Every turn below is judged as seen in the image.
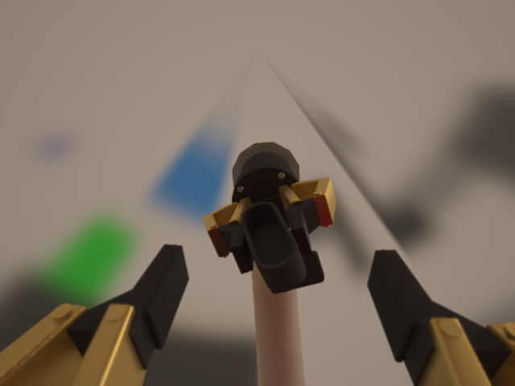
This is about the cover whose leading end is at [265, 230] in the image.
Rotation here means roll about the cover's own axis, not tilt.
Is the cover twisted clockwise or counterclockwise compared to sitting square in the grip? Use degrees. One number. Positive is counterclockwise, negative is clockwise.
10.3
